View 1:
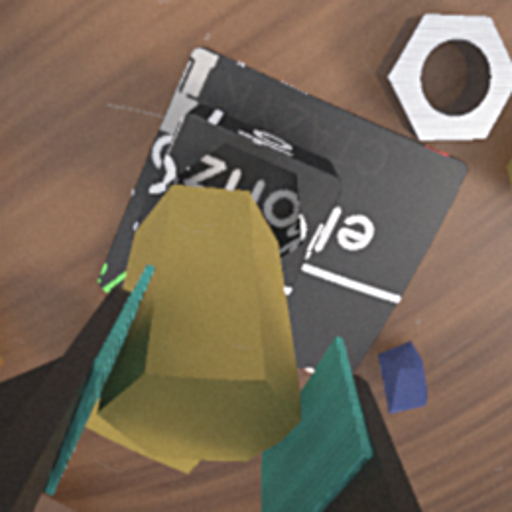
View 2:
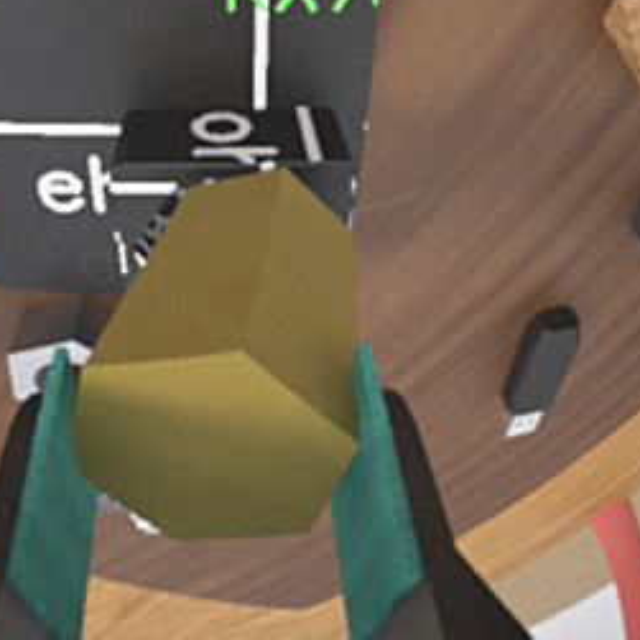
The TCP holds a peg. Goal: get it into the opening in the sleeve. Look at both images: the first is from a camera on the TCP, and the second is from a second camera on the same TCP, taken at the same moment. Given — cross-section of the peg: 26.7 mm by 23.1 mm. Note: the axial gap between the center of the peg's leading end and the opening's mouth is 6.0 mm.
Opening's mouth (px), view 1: [234, 215]
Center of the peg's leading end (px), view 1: [206, 238]
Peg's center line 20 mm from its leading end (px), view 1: [203, 317]
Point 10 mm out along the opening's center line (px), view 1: [230, 234]
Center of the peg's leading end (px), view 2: [258, 252]
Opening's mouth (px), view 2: [232, 248]
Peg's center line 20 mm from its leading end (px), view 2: [237, 335]
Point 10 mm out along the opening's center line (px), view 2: [235, 295]
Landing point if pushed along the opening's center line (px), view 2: [255, 225]
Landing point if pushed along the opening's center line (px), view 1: [210, 227]
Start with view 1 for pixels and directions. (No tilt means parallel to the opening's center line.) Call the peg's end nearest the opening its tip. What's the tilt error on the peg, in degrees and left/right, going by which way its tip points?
8.4° left
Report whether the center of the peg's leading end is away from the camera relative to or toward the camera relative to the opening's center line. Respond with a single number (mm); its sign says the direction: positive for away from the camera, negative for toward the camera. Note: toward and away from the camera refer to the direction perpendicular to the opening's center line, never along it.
3.7
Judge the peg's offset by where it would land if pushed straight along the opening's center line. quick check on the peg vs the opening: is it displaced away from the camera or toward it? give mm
away from the camera, 3.7 mm
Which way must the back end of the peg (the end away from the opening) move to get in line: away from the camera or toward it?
Toward it
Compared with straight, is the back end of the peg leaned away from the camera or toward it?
Away from the camera
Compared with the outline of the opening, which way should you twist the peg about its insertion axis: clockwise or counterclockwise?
Twist it clockwise.
